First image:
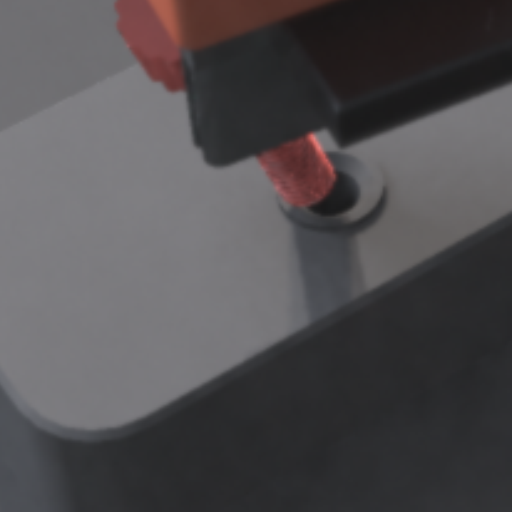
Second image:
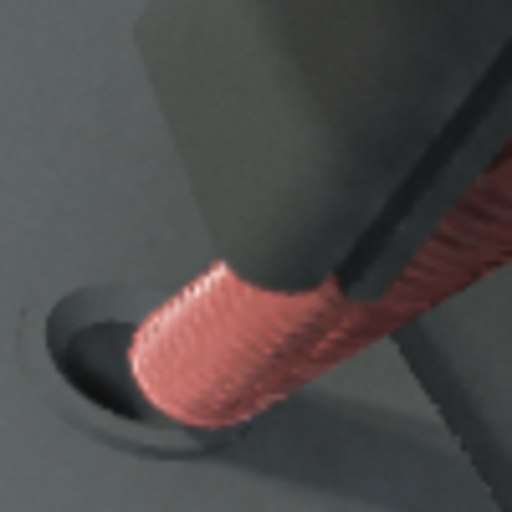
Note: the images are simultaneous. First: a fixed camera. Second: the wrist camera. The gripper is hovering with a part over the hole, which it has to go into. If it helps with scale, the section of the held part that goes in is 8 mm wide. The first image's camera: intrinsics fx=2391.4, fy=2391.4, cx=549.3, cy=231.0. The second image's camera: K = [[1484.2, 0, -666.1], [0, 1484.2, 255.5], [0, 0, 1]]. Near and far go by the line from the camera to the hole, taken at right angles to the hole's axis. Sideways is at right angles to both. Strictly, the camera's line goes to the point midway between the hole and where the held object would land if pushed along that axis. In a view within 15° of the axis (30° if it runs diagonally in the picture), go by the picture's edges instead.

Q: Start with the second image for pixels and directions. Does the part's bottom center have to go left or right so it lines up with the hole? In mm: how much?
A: Left, 2.9 mm

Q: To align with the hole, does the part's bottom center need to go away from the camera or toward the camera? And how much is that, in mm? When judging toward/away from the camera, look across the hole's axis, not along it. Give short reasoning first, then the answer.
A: The second image: bottom at (195, 368), hole at (141, 353)
The first image: bottom at (307, 182), hole at (329, 184)
Let g be the gap along the axis, d the offset away from the second image's camera, and s the offset to the right in the second image
s ≈ 2.9 mm
In the second image it looks 0.7 mm out along the axis: 0.7 g + 0.71 d - 0.01 s = 0.7
In the first image it looks -3.0 mm across the axis (right is positive): 0.97 d - 0.26 s = -3.0
Solving: g = 3.4 mm, d = -2.3 mm
Answer: Away, 2.3 mm

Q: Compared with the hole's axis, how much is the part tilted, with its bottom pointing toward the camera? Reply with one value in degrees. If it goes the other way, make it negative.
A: -13
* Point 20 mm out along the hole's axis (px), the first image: (321, 84)
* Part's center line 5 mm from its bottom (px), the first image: (295, 163)
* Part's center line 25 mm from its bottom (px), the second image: (463, 183)
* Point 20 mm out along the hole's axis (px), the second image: (285, 130)
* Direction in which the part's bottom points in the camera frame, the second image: [0.04, 0.41, 0.91]
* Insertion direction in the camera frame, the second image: [0.02, 0.65, 0.76]
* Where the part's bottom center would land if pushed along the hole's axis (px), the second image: (172, 400)
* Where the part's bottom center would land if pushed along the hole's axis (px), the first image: (308, 198)
